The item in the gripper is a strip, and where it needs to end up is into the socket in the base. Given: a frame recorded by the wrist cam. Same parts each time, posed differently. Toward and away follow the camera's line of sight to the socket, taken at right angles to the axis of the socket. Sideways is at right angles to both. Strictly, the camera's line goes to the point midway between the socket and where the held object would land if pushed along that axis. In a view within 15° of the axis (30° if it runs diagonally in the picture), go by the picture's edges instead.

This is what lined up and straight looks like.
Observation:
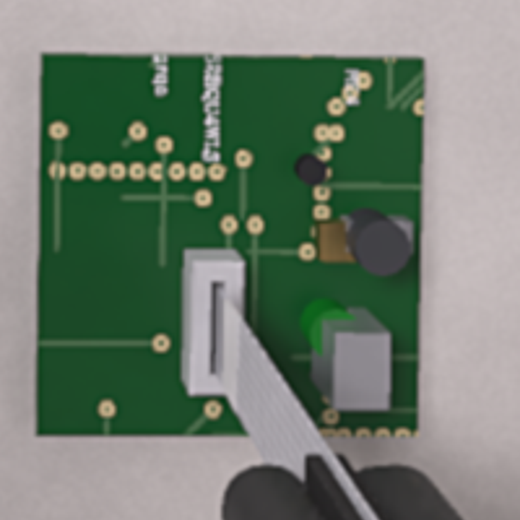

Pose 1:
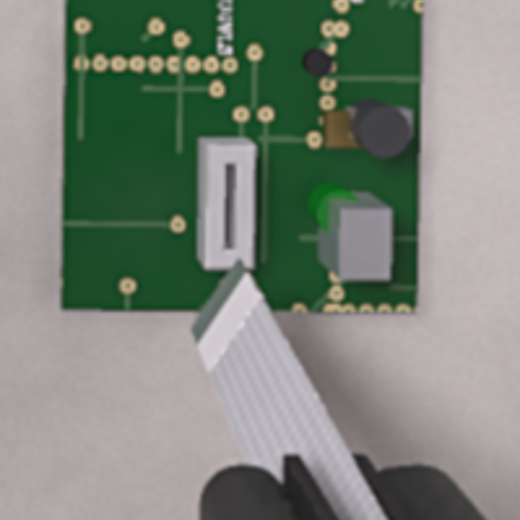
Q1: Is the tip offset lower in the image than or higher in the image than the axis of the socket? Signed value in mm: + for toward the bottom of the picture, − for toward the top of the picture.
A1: 7.2

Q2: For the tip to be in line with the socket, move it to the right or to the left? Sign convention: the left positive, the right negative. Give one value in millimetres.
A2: -4.1

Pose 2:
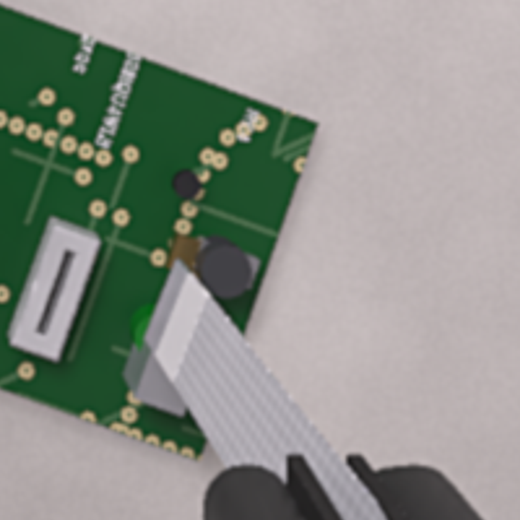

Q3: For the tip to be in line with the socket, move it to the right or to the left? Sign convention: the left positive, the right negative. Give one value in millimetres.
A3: 10.9

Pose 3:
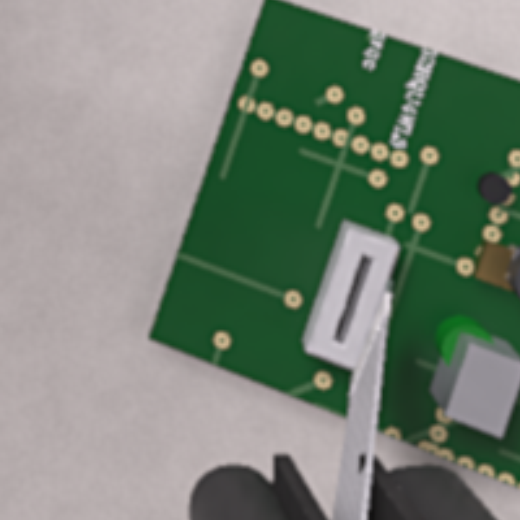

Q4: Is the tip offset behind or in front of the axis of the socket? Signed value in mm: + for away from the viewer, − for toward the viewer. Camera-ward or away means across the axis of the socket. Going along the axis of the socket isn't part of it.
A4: 1.2

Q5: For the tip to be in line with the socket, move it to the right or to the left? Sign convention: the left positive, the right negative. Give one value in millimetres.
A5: 1.1

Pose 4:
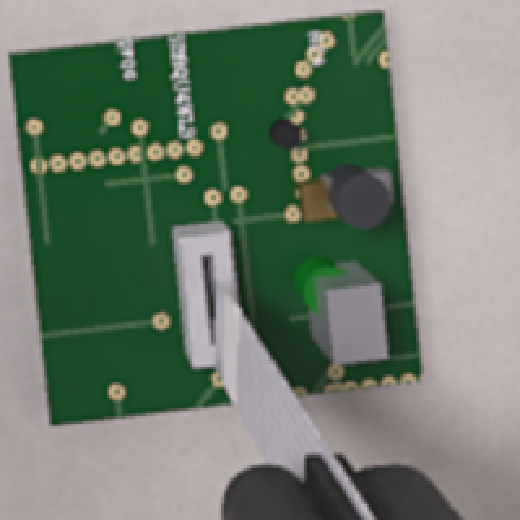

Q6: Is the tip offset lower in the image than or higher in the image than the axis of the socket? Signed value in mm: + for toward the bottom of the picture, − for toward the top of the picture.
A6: 1.6

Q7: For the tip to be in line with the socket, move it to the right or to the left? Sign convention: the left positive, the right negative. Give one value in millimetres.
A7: 0.0

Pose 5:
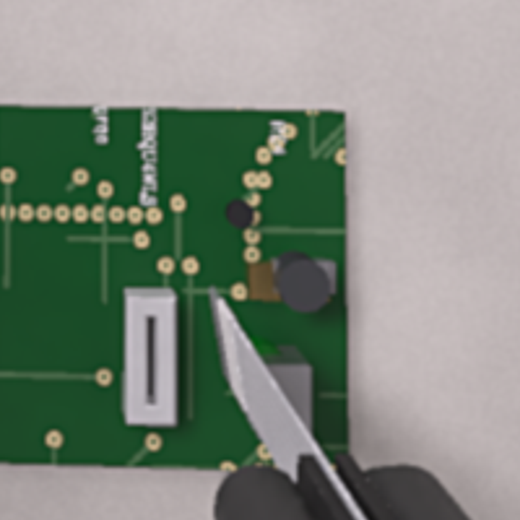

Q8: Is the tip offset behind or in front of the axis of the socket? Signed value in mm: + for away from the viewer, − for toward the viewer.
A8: -3.4

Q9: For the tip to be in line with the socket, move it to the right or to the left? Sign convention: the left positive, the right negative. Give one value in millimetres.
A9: 8.8
